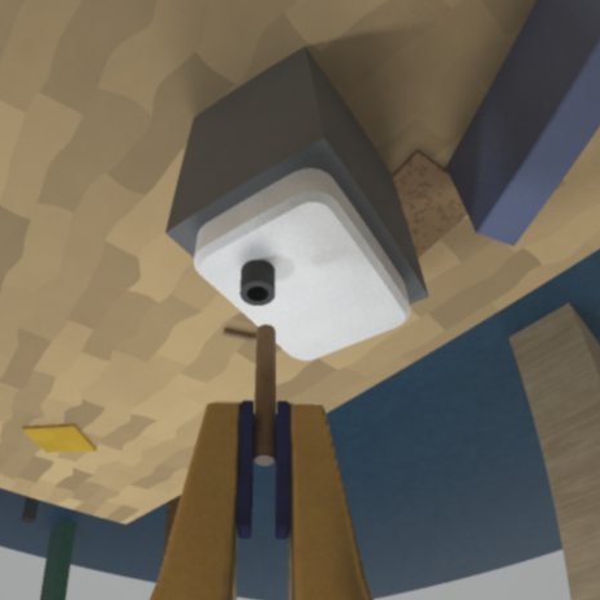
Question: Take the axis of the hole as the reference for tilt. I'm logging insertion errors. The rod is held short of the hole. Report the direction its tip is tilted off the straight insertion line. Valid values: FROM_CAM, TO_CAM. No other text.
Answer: FROM_CAM

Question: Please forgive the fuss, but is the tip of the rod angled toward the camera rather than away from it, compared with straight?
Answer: No

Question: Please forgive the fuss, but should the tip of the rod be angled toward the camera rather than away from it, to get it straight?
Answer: Yes

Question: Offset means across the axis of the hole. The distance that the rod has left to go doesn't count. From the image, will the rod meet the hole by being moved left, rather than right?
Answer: Yes

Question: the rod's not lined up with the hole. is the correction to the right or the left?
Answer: to the left

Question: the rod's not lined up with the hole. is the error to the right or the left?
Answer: to the right
